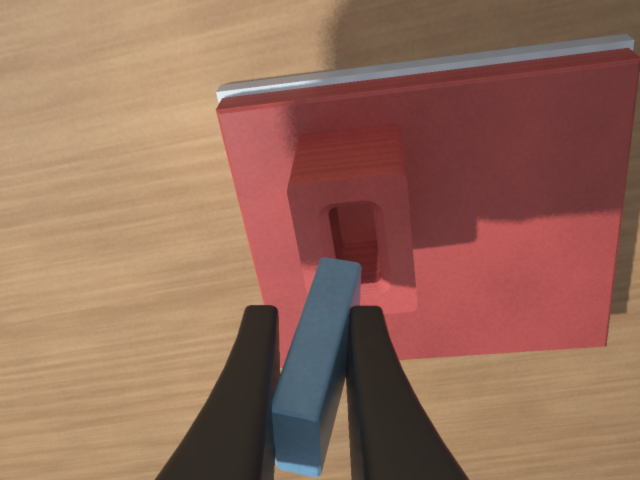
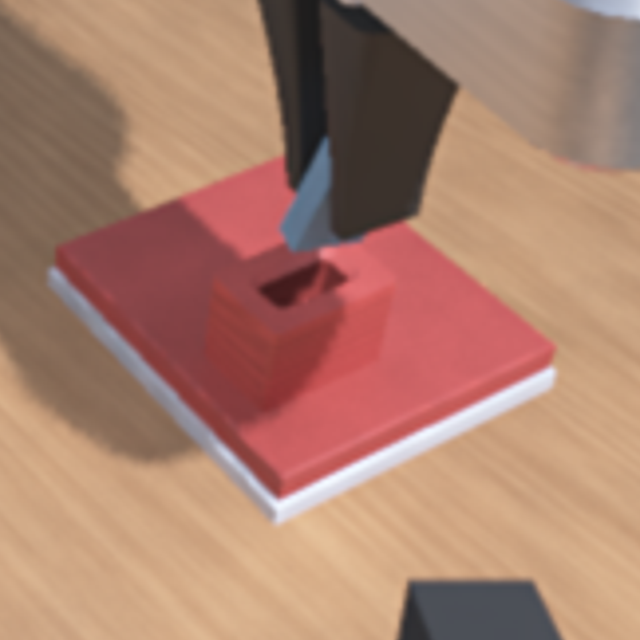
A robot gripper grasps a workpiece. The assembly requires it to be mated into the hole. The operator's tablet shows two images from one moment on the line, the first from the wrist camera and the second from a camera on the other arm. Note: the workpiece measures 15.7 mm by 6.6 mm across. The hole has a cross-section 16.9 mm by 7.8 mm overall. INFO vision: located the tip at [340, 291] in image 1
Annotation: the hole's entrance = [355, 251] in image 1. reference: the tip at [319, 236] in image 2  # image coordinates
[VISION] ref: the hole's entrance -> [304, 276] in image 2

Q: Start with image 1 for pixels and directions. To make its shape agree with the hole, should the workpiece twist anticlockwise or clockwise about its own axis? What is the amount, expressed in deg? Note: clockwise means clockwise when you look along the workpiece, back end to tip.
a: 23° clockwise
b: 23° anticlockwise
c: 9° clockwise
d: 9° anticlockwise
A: d

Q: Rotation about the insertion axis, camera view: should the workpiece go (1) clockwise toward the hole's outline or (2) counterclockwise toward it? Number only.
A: 2

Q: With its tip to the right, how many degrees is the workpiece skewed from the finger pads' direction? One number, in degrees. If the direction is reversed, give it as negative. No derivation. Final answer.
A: 14

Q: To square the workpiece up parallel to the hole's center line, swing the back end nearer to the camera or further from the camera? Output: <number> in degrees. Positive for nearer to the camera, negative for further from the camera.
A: 11

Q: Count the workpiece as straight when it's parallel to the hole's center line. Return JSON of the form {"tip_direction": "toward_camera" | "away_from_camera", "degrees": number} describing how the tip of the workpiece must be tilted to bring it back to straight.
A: {"tip_direction": "away_from_camera", "degrees": 11}

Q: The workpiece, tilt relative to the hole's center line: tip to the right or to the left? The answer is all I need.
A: right

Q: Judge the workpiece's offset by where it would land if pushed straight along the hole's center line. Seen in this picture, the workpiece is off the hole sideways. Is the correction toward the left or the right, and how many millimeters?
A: Toward the right, 2.2 mm

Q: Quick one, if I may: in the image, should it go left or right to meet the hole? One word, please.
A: right
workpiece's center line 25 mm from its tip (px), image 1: [301, 426]
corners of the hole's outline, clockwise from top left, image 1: [326, 213], [372, 208], [382, 287], [339, 291]
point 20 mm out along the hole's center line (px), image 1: [353, 325]
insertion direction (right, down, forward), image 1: [0.06, -0.54, 0.84]
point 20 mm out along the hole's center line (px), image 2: [319, 194]
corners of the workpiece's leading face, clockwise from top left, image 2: [278, 229], [345, 220], [360, 243], [292, 252]
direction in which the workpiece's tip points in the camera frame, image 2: [-0.22, 0.60, 0.77]
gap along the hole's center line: 11.7 mm
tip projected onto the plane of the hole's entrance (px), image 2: [311, 283]
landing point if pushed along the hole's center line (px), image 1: [343, 251]
